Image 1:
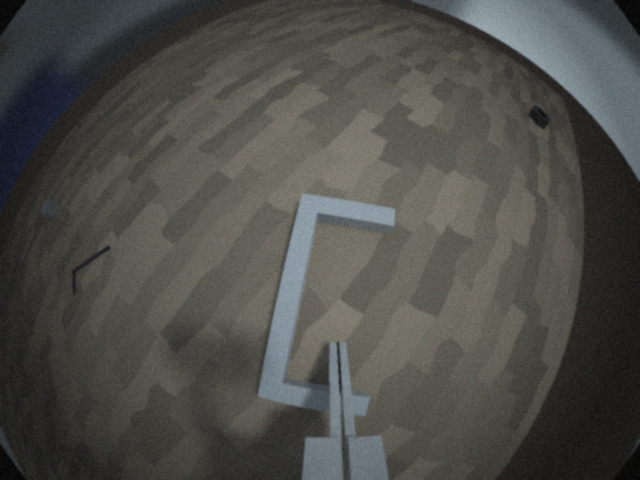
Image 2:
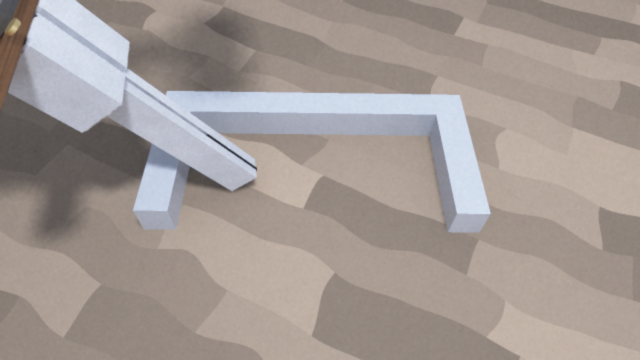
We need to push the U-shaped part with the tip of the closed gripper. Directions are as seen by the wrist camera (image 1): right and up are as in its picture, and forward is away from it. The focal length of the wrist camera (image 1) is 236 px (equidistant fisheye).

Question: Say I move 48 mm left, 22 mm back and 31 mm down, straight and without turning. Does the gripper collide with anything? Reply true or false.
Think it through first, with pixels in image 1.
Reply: Path of the gripper's tip: [337, 349] to [267, 400]
Height above the table: 5 mm to 16 mm
After 21 mm, a finger hits the U-shaped part at [305, 388].
Answer: true
